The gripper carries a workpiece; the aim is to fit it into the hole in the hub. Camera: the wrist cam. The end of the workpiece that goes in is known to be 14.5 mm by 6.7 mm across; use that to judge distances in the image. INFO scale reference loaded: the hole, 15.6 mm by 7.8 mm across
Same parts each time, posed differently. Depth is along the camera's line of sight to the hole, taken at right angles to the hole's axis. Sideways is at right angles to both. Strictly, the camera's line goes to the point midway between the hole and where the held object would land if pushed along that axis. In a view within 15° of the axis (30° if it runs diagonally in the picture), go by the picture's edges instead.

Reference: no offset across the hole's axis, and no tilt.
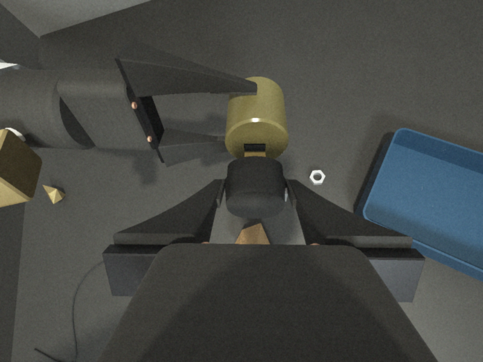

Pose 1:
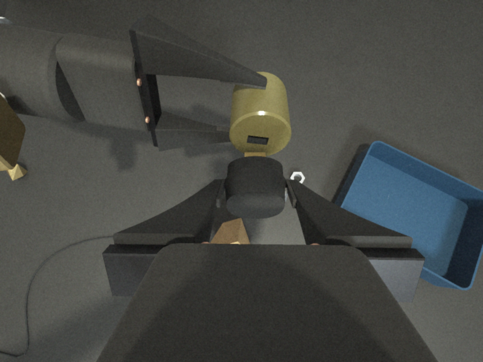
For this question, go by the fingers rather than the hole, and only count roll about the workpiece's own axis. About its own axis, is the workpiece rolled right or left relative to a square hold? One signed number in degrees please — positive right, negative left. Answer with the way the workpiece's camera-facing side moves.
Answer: 0

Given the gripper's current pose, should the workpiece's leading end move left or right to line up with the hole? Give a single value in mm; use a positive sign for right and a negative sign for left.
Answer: 2.2

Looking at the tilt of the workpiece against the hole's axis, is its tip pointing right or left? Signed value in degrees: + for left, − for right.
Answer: 0
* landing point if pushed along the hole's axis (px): (254, 139)

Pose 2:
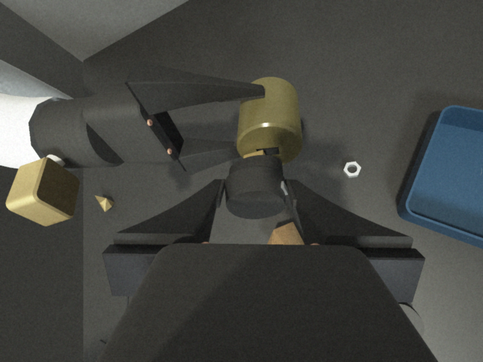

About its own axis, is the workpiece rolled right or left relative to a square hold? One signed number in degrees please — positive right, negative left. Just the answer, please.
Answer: -23

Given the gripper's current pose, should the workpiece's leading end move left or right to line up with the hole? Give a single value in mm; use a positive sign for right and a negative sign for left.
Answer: 9.0

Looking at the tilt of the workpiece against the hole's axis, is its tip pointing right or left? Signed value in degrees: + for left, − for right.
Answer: 2
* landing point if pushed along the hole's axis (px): (255, 153)

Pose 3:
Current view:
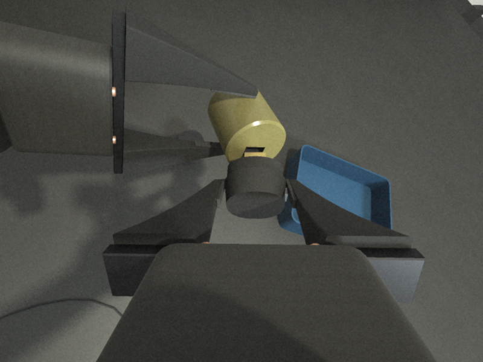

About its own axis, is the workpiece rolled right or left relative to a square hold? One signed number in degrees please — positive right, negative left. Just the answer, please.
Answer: 0

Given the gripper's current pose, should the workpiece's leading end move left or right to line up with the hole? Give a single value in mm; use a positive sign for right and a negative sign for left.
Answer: 0.8

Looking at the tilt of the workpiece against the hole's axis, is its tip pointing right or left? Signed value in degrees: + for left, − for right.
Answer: -20
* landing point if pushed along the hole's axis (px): (253, 152)

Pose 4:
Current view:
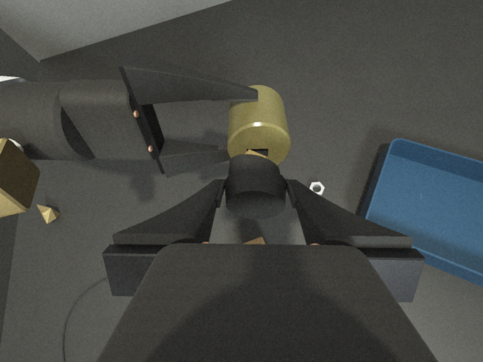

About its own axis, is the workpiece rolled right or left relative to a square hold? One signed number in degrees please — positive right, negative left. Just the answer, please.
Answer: 32

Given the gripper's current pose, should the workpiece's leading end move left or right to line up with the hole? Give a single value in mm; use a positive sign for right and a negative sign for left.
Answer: 1.8

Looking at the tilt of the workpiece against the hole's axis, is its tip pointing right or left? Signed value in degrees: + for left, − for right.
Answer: -2
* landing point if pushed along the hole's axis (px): (254, 151)

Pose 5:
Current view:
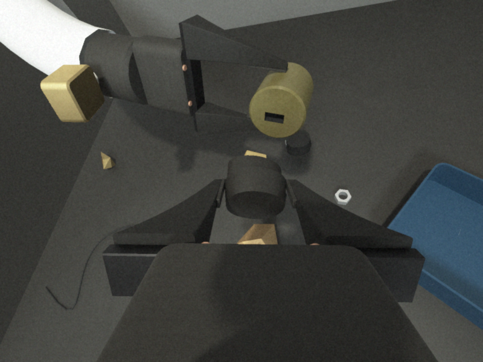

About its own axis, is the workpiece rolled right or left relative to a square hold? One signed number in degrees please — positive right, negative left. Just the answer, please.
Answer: 19

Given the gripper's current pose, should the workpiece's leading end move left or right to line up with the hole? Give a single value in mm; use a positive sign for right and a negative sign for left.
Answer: 1.7

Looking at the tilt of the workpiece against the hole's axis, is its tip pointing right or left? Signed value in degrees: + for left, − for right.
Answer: 19
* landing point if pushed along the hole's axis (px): (269, 124)

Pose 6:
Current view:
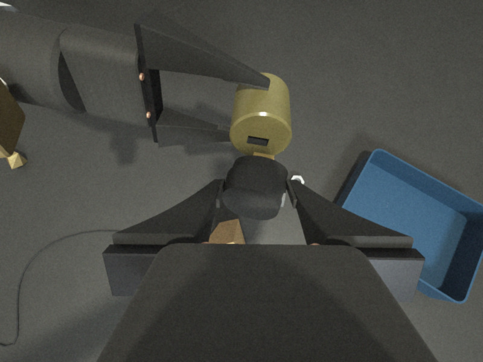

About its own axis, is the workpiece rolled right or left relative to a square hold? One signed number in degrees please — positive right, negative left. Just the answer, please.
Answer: 0

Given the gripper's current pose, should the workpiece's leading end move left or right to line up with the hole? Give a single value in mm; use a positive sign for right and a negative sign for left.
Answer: -5.0

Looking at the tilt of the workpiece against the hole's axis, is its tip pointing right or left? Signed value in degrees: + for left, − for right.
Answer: -11
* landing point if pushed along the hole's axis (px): (264, 142)

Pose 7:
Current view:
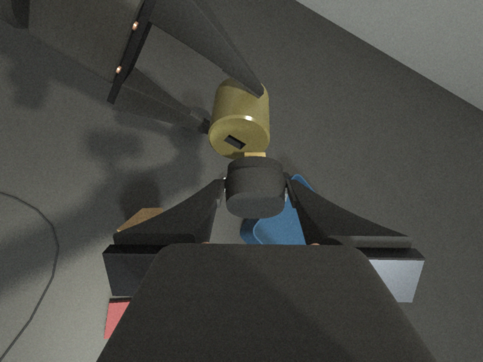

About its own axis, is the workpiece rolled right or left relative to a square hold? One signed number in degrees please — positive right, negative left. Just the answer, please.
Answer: 0

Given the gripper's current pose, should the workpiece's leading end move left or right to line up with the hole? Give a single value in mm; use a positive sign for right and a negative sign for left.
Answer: -14.9

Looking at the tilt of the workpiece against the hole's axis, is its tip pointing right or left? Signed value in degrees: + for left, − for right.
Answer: 1
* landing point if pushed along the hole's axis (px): (255, 142)
